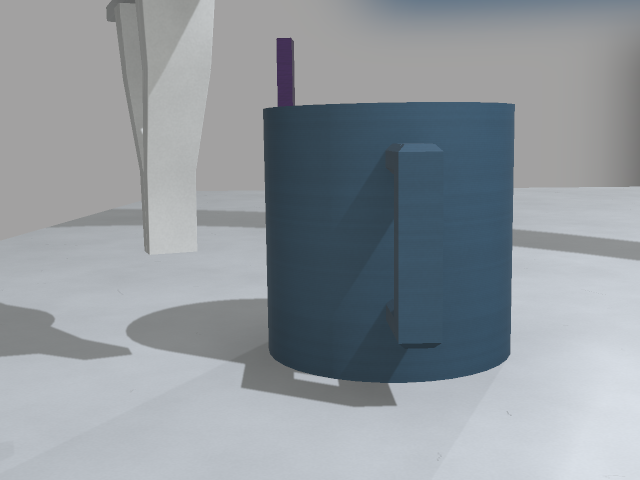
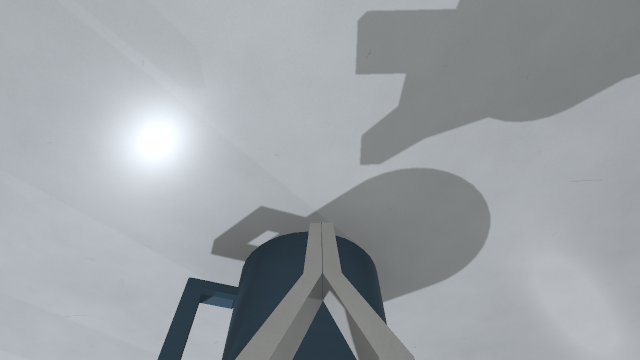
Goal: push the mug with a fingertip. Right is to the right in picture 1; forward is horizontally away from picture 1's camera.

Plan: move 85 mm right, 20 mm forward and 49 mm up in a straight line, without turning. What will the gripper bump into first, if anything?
The mug
